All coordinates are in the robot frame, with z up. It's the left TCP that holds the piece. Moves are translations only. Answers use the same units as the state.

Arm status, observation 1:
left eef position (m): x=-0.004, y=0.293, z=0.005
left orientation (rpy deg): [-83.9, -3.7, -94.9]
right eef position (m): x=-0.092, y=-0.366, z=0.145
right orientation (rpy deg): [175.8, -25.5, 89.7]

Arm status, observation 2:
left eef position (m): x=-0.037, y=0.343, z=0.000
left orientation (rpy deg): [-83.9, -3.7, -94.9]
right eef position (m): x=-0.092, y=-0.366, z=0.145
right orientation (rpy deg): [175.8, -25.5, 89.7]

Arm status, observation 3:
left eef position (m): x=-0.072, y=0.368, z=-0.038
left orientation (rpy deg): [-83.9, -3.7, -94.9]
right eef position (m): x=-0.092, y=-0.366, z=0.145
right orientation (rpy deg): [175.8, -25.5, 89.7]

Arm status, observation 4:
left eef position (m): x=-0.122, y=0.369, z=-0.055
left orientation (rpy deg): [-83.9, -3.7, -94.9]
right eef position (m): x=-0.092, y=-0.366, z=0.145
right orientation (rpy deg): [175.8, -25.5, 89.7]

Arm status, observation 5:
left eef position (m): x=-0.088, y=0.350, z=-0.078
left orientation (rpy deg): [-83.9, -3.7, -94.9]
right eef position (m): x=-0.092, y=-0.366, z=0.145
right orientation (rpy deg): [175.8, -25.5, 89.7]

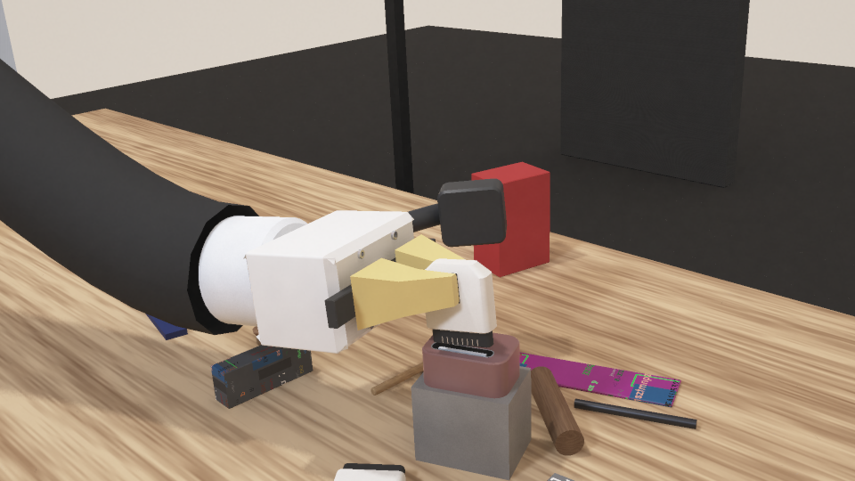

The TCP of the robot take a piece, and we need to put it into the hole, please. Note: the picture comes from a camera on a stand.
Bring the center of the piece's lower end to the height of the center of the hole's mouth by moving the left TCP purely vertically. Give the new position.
x=-0.088, y=0.350, z=-0.086

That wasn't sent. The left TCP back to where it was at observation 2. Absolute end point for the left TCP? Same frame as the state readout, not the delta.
x=-0.037, y=0.343, z=0.000

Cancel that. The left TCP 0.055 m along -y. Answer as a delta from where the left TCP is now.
x=0.000, y=-0.055, z=0.000
